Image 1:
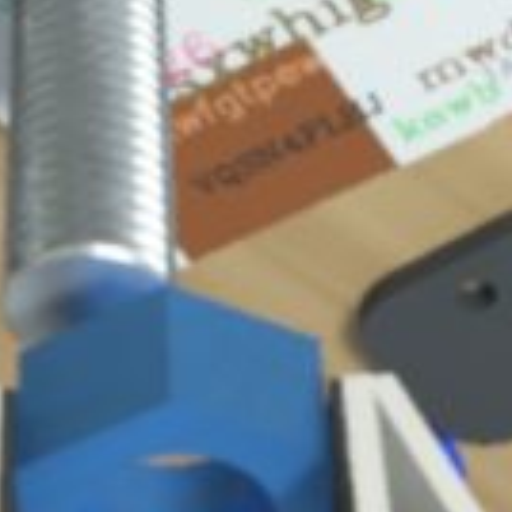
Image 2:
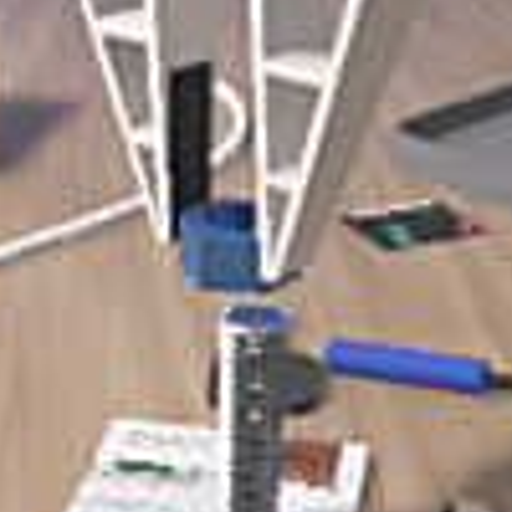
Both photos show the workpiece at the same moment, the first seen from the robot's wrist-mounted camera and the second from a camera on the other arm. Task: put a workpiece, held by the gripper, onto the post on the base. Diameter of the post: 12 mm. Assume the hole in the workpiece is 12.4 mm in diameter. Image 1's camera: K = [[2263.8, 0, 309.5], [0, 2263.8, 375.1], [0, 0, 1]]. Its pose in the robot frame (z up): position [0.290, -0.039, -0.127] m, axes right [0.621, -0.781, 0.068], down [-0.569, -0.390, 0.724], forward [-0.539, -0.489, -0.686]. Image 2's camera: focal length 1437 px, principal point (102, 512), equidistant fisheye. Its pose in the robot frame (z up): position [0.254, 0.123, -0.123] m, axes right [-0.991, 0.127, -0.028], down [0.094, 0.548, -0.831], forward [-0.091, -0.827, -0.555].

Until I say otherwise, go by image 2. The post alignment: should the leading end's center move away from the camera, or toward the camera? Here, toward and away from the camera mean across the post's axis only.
toward
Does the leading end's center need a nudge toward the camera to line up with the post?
yes
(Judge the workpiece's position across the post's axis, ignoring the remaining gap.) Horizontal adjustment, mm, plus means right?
2.7 mm
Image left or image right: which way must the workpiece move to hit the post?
Image right
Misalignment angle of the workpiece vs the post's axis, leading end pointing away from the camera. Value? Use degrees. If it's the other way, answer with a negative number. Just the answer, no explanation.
0
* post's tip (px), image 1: (89, 312)
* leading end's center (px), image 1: (171, 401)
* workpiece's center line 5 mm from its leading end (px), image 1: (174, 459)
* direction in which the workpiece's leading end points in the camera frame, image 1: [-0.07, -0.72, 0.69]
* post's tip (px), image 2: (254, 316)
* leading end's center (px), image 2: (240, 271)
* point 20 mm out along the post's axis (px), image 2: (257, 211)
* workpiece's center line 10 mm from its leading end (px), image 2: (240, 219)
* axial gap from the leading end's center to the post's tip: 6.4 mm
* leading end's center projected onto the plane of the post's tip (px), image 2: (239, 304)
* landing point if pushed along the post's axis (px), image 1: (169, 332)
